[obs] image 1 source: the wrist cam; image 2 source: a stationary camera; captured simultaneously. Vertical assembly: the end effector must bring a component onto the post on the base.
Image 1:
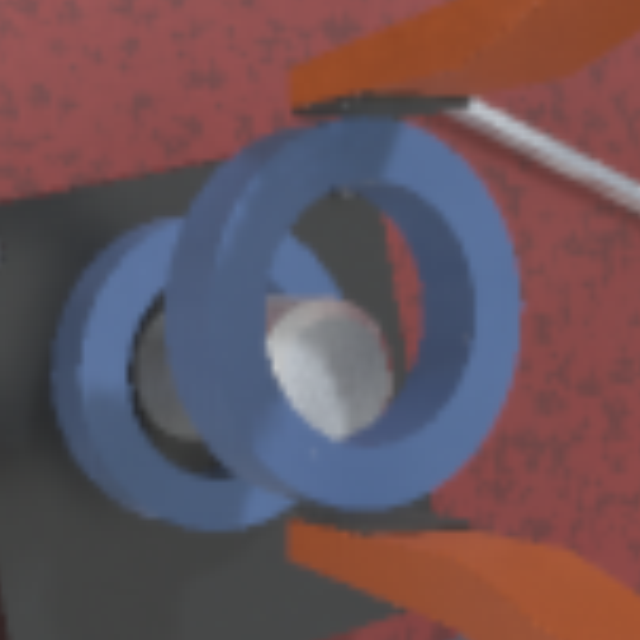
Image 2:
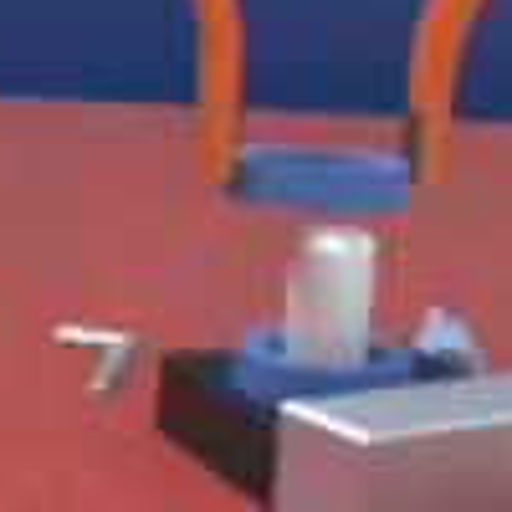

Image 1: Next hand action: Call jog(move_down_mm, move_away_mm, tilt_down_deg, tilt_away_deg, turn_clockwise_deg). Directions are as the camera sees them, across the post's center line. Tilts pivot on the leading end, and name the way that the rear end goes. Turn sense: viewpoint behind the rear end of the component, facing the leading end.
jog(7.1, 7.5, 0, -4, 0)
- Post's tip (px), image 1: x=336, y=379
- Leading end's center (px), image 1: x=323, y=312
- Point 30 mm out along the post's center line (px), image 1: x=502, y=391
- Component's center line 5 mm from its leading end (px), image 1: x=351, y=313
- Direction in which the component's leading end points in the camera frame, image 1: [-0.52, -0.01, 0.86]
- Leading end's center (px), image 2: x=313, y=199
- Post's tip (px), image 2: x=334, y=232
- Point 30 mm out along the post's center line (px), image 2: x=345, y=97
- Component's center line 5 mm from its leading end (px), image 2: x=314, y=176
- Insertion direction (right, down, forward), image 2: [-0.06, 0.98, 0.17]
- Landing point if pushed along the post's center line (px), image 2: x=310, y=239
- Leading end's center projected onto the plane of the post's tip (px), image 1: x=280, y=312
